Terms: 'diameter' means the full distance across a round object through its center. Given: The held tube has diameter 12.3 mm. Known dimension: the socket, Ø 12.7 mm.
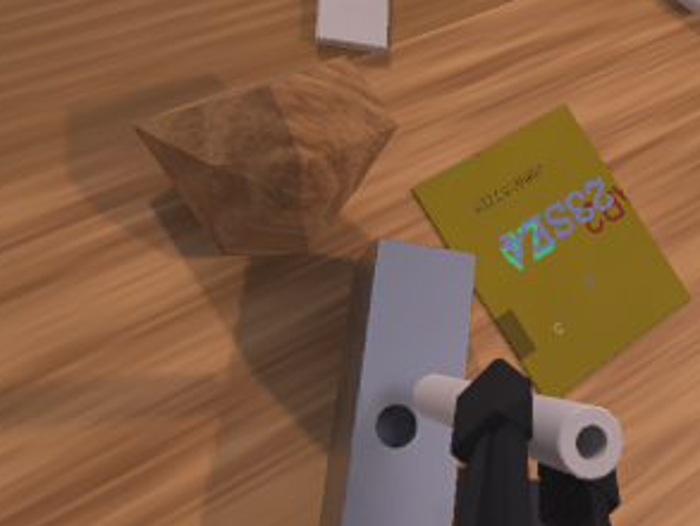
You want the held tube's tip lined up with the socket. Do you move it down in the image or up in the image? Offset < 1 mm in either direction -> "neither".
Down
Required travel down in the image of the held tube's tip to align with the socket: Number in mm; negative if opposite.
6.7
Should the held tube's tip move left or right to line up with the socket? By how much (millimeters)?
Left, 5.1 mm
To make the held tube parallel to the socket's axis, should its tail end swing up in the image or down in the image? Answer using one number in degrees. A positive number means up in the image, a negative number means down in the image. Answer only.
9
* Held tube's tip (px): (434, 396)
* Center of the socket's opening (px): (396, 426)
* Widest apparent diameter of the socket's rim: 44 px
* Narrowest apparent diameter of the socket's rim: 41 px
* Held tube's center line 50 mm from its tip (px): (490, 413)
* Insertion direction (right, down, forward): [-0.36, 0.30, 0.88]
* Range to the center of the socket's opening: 27.7 cm
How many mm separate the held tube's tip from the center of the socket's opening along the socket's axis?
Hard to tell from nearly end-on: probably 7 to 36 mm. A side view would settle it.
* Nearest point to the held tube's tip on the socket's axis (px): (415, 421)
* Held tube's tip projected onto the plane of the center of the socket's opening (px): (414, 403)
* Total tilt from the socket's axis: 9°
